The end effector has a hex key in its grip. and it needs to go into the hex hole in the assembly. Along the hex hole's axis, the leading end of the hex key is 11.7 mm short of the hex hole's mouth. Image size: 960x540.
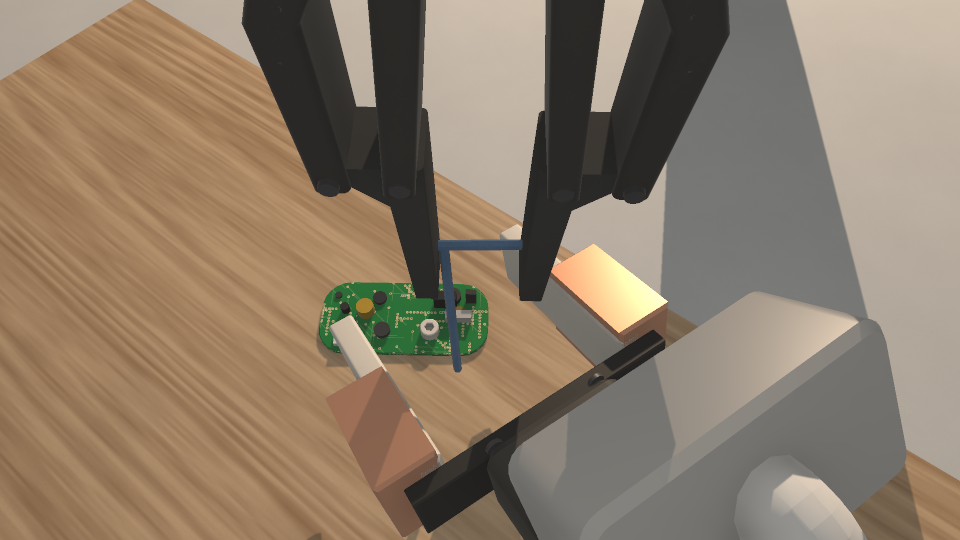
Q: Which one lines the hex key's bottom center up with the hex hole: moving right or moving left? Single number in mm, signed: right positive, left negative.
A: -9.0
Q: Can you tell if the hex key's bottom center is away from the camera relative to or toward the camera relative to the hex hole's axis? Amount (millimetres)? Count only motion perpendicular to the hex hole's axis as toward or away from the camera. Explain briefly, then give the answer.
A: Bottom at (457, 369), hex hole at (429, 326)
Gap along the axis ≈ 11.7 mm
Pushed straight in, it lands at (458, 381)
Its miss has a component of 57.7 px toward the camera
Scale that way ≈ 2.3 px/mm
Offset = 57.7 / 2.3 = 25.1 mm
Answer: toward, 25.1 mm
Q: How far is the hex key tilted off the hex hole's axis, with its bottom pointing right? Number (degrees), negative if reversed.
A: 0
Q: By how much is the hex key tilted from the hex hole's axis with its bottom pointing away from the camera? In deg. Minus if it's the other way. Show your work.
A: Bottom at (457, 369)
50 mm back along its center line: (447, 283)
If it were straight, that would be at (452, 306)
The difference has a component of 25.2 px away from the camera
At about 2.84 px/mm, that's 25.2 / 2.84 = 8.9 mm
Its top leans asin(8.9 / 50) = 10° that way, so its bottom points toward the camera
Answer: -10
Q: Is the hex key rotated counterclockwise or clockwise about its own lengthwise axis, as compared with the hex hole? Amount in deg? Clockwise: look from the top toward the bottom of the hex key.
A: Unclear from this view: somewhere between 22° clockwise and 11° counterclockwise. I'd look again from closer, or from another side.
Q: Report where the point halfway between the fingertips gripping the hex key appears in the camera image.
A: (479, 274)
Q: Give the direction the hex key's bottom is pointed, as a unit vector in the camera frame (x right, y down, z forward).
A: [0.04, 0.66, 0.75]
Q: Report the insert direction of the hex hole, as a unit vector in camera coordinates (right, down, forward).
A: [0.01, 0.51, 0.86]
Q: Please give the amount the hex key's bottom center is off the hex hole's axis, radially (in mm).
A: 26.7 mm
